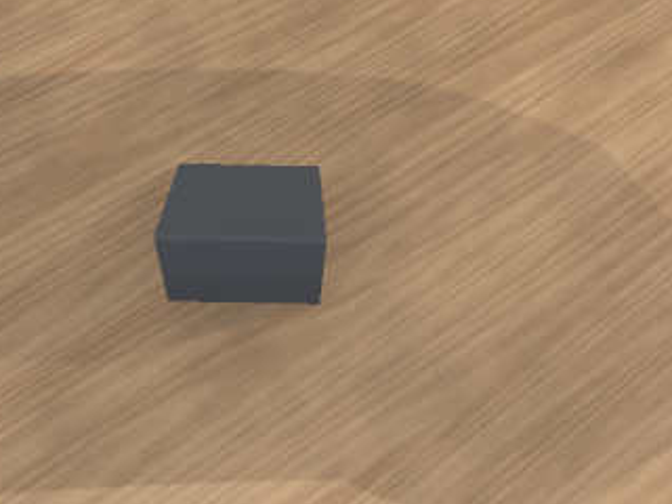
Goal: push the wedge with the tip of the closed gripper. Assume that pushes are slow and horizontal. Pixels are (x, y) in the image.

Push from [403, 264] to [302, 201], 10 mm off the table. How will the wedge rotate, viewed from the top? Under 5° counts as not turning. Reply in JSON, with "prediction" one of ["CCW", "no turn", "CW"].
{"prediction": "CCW"}
